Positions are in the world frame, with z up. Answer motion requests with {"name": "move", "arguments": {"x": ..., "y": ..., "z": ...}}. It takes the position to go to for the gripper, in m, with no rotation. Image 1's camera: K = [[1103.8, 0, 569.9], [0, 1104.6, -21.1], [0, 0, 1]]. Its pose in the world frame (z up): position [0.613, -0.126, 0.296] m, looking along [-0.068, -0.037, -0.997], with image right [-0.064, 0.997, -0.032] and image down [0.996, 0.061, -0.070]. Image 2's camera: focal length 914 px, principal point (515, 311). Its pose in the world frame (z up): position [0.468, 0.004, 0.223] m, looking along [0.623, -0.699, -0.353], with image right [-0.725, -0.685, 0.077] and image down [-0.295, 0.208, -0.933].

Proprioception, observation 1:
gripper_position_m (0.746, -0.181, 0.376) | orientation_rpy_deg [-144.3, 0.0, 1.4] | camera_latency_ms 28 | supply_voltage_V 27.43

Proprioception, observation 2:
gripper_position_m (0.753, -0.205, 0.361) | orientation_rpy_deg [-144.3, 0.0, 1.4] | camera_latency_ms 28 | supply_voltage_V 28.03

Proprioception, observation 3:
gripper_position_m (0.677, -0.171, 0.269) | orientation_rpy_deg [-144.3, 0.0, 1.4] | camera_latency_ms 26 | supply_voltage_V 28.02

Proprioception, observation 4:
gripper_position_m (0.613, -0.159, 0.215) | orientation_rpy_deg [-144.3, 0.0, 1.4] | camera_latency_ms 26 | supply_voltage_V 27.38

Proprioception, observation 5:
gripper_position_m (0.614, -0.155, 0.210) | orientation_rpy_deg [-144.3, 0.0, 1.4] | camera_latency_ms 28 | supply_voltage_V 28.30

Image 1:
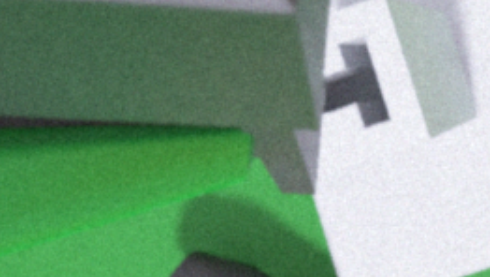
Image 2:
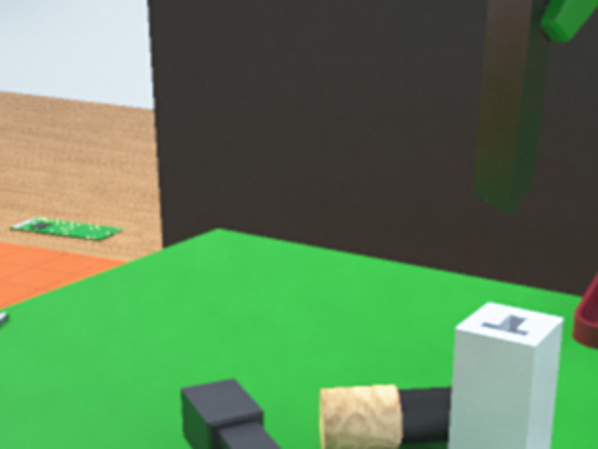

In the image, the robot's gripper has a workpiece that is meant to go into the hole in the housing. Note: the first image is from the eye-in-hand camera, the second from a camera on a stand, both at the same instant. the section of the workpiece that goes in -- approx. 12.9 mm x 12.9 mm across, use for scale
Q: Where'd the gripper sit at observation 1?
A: (0.746, -0.181, 0.376)
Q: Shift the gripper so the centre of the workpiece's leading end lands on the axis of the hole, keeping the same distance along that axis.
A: {"name": "move", "arguments": {"x": 0.610, "y": -0.156, "z": 0.210}}
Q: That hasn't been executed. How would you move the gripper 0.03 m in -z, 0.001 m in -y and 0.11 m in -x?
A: {"name": "move", "arguments": {"x": 0.504, "y": -0.156, "z": 0.180}}
